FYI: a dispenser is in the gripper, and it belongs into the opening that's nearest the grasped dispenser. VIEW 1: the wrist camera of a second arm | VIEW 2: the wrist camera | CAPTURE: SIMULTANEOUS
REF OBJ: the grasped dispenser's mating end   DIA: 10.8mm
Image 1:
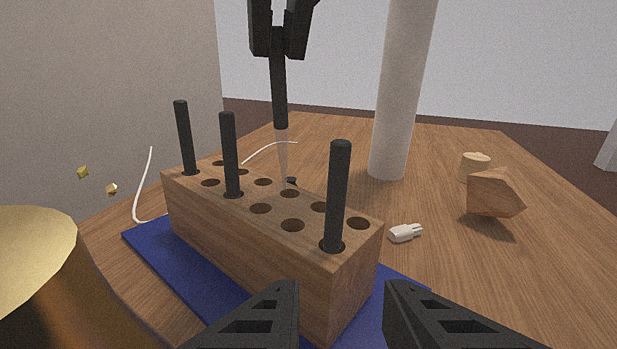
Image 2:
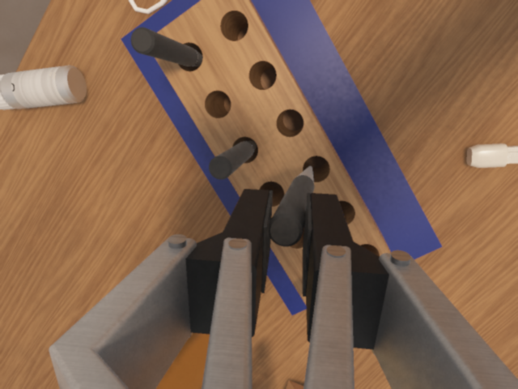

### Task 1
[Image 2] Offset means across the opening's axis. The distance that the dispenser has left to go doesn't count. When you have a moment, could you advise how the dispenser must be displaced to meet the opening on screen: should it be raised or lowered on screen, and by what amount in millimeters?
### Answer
Lowered, 1.2 mm
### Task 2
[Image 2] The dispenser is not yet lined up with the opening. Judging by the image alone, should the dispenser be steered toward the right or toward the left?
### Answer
Toward the right
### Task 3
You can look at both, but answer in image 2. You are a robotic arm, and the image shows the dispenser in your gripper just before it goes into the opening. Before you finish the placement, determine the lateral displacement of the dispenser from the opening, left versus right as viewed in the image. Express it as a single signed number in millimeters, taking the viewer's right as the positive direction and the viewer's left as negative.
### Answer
-3.6 mm
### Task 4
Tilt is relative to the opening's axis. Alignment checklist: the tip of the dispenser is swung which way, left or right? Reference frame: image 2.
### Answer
right
